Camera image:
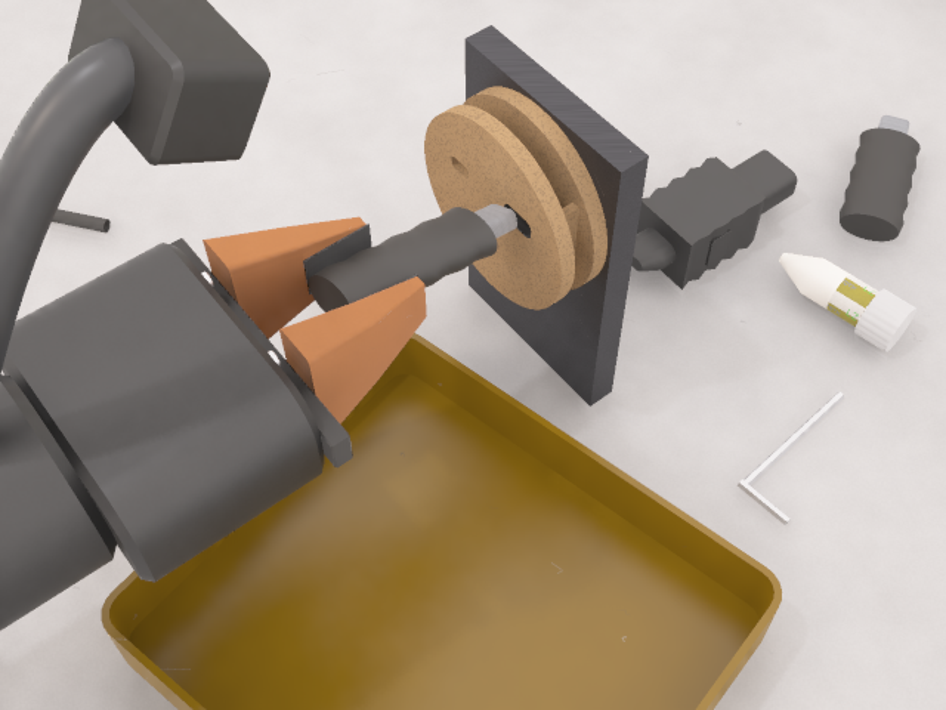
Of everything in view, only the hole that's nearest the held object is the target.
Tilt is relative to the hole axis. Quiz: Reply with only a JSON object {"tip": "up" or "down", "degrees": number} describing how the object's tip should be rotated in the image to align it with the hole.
{"tip": "up", "degrees": 4}

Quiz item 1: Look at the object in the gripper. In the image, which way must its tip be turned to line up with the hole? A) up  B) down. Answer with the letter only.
A

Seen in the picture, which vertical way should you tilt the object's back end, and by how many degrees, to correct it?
Down, 4°

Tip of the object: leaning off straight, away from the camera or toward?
Away

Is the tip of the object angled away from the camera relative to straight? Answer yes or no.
yes

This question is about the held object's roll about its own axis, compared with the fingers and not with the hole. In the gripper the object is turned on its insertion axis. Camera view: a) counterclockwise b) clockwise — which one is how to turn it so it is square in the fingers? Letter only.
b

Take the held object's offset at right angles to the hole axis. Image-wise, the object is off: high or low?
High

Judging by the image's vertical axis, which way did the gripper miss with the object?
Up

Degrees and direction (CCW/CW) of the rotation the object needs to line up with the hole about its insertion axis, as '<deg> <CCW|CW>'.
25 CW

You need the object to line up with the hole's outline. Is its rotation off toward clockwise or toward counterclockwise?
It's off toward counterclockwise.

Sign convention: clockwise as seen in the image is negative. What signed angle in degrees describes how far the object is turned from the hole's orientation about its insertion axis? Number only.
25
